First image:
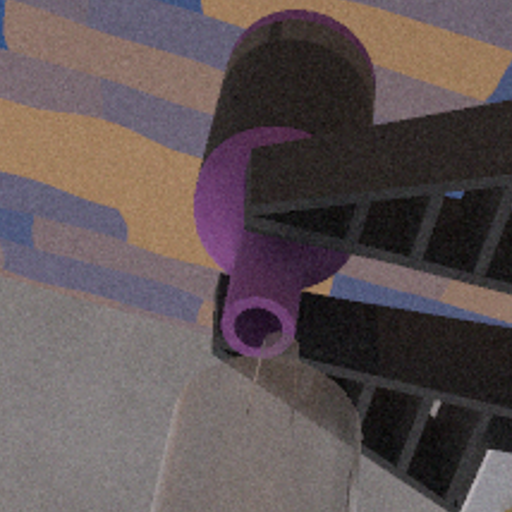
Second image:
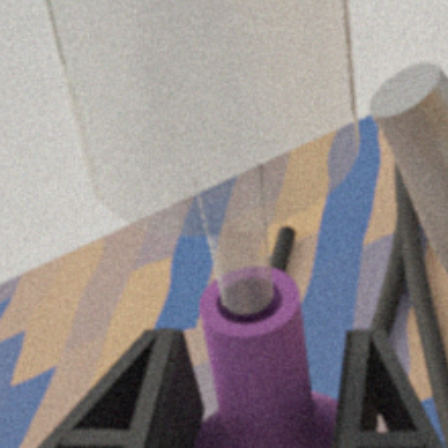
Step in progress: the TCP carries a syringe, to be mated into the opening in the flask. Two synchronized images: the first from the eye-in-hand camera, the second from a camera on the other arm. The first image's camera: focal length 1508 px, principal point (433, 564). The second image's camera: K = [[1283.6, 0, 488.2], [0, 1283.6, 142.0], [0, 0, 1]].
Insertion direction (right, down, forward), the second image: [0.00, 0.79, 0.61]
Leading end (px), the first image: (280, 346)
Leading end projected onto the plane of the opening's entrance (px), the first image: (283, 330)
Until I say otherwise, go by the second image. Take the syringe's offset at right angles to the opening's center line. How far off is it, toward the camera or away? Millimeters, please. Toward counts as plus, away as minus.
+3.3 mm
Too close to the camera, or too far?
Too close.
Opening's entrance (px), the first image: (258, 328)
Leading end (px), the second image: (247, 296)
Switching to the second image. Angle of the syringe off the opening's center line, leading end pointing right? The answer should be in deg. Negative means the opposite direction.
0
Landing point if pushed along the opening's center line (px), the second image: (252, 324)
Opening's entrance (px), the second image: (249, 300)
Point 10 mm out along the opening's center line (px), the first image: (250, 373)
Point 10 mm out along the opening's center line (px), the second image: (237, 224)
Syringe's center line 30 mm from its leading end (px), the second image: (205, 29)
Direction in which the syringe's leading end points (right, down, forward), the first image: [0.02, -0.69, 0.72]
